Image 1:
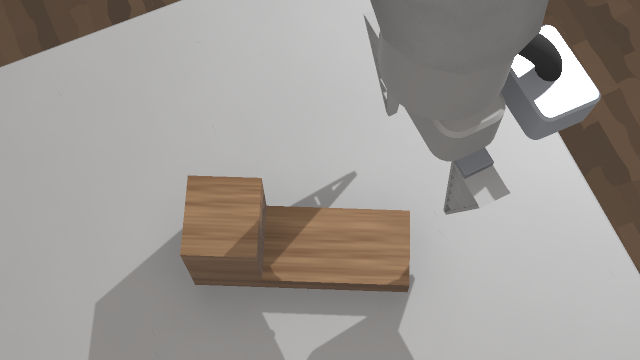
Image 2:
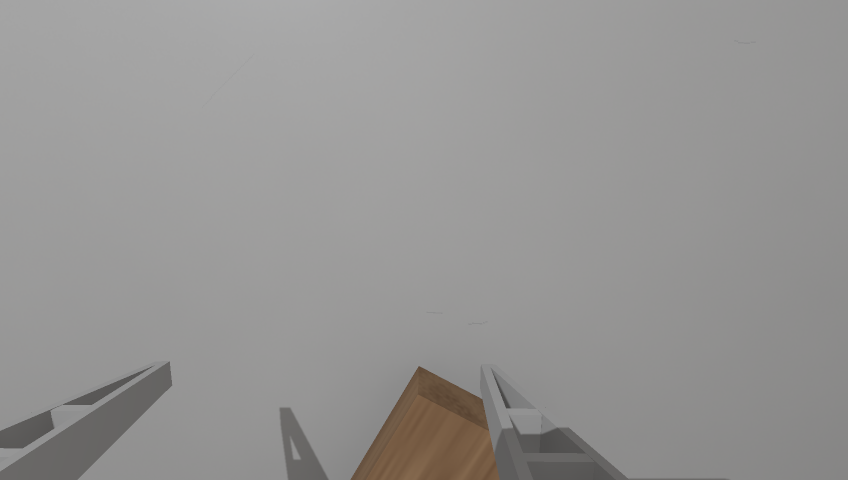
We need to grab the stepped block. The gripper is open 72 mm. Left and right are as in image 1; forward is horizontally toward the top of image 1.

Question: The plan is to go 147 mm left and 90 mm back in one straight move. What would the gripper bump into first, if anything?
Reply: The stepped block
